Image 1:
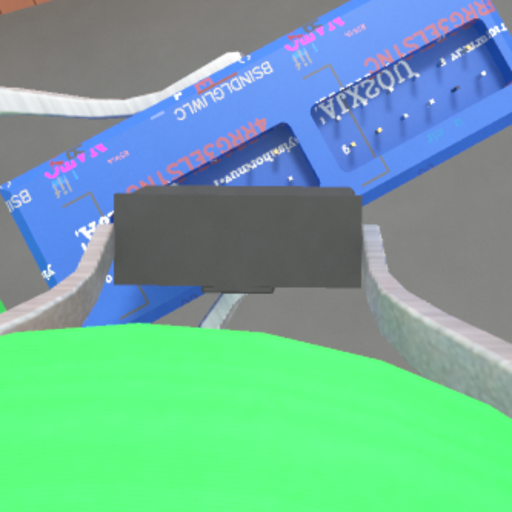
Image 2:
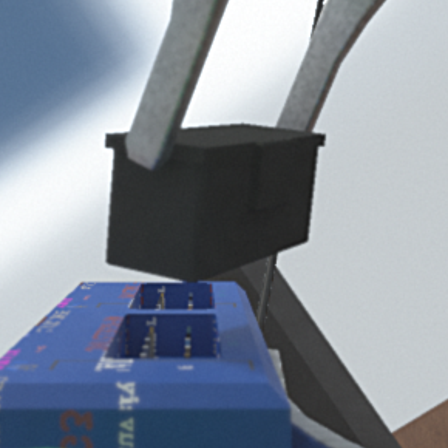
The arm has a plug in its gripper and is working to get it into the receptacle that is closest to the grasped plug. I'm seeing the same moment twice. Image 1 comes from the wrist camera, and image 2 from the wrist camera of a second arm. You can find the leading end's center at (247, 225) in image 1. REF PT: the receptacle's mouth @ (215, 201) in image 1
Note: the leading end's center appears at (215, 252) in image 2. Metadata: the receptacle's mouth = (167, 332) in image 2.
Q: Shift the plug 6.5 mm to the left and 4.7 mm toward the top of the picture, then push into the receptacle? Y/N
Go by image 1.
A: No. Tilt the plug's back end 4.5 degrees to the right and 8.1 degrees toward the top of the picture, pivoting on its leading end. Roll it 28.9 degrees anticlockwise, as seen from its back end. Then make that move, and slide it straight in.
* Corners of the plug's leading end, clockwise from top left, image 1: (141, 184), (355, 186), (354, 266), (141, 263)
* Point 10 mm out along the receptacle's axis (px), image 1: (212, 200)
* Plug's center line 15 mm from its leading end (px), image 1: (238, 238)
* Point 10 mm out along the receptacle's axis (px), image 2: (167, 264)
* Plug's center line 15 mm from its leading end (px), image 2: (225, 152)
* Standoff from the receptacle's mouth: 11.6 mm
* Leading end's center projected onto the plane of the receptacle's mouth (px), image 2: (215, 329)
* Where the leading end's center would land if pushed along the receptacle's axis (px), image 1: (248, 225)
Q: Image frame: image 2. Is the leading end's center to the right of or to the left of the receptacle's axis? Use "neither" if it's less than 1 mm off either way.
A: Right
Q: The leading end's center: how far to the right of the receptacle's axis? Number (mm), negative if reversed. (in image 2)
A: 7.2
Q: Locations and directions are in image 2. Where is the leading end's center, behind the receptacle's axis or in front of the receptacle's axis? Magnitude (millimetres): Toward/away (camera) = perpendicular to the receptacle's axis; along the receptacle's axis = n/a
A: Behind, 3.4 mm
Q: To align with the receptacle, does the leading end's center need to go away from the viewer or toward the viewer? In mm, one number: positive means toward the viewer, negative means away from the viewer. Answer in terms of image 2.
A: 3.4
